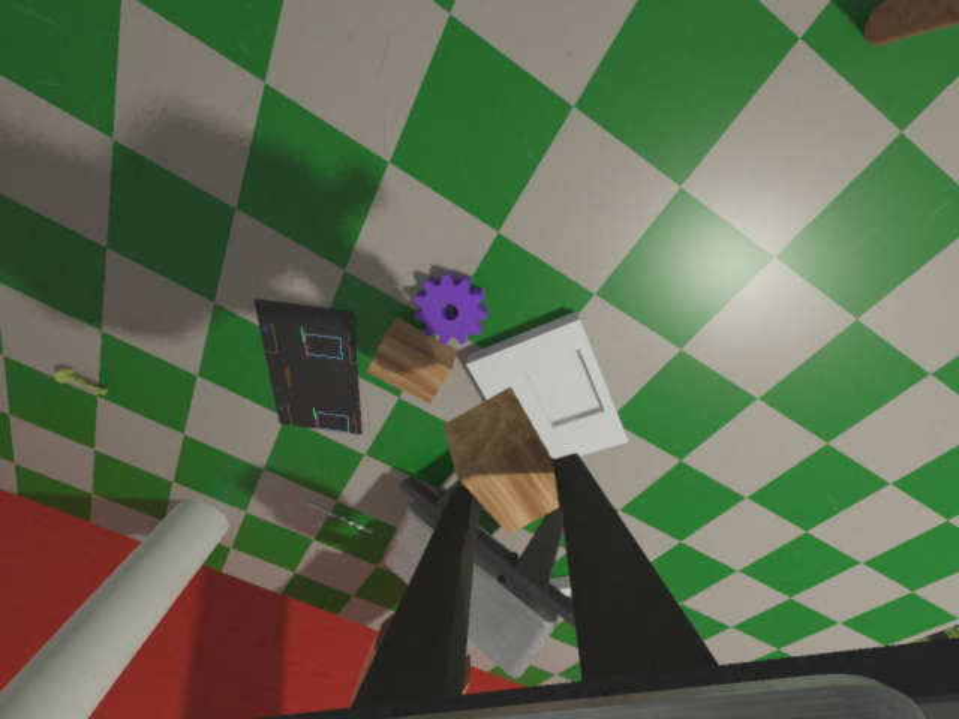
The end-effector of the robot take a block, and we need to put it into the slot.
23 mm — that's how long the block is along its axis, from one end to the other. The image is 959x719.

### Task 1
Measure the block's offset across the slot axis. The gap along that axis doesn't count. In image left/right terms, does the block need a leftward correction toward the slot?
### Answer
No

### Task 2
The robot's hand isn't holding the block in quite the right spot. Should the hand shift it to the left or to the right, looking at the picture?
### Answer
It should shift it to the right.

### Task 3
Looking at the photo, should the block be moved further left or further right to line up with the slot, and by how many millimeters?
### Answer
Further right, 29 mm

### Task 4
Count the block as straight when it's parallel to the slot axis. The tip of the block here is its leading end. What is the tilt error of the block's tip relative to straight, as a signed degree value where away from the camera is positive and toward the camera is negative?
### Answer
-7°

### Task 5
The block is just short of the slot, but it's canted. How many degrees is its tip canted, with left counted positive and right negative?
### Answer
+19°

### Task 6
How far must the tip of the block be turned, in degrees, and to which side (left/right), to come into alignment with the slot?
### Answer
19 degrees, right

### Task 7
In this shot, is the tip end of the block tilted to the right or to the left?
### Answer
It's tilted to the left.

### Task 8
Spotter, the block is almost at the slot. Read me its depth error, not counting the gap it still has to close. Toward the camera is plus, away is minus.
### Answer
+30 mm

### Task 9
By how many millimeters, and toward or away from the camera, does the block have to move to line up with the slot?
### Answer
30 mm away from the camera.

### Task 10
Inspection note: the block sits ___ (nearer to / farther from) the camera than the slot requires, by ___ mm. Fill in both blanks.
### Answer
Nearer to, 30 mm
